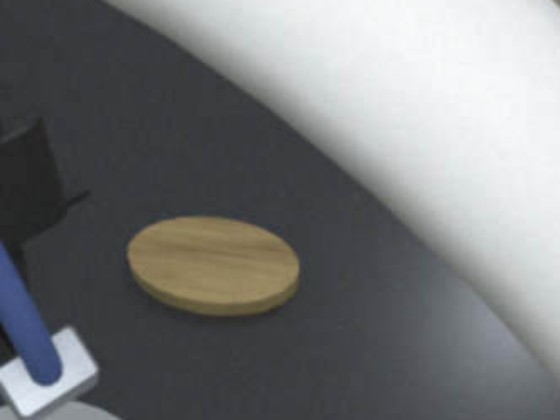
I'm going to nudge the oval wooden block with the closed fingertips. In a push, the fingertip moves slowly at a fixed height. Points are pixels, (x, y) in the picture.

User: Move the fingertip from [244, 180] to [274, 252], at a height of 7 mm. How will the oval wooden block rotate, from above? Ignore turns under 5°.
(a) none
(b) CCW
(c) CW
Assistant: c
